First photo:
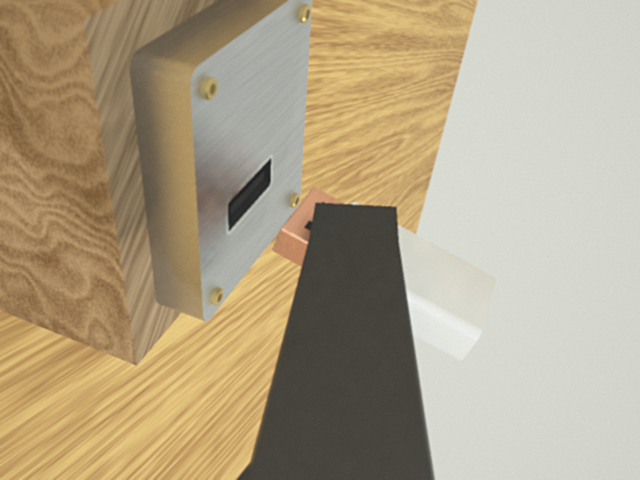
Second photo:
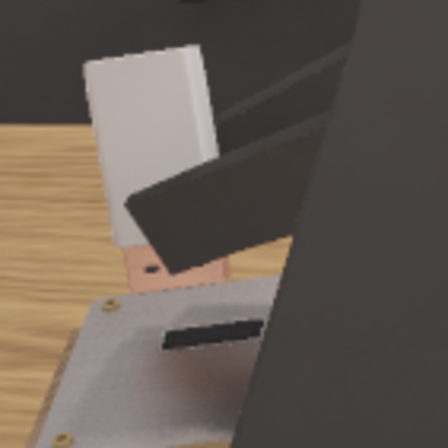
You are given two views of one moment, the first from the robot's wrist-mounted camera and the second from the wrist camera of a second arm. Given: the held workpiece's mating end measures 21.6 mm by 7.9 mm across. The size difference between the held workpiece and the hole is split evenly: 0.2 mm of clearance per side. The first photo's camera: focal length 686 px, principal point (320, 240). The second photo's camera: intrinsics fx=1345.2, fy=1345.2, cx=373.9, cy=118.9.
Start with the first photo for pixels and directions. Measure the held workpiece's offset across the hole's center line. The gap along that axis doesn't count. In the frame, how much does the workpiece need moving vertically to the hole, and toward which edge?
2.5 mm, toward the top edge

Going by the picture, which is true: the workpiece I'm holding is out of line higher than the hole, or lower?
lower

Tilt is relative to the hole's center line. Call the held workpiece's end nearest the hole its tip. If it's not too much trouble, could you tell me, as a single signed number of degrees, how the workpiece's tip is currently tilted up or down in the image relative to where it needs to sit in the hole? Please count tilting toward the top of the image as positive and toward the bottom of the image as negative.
+11°

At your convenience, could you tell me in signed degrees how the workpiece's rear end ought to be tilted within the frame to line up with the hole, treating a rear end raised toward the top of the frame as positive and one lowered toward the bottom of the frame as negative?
+11°

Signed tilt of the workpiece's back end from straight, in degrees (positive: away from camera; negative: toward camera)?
+10°

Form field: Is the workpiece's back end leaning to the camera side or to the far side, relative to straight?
The back end leans 10° to the far side.

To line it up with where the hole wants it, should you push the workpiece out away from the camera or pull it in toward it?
Pull in

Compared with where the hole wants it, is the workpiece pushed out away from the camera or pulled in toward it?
Pushed out
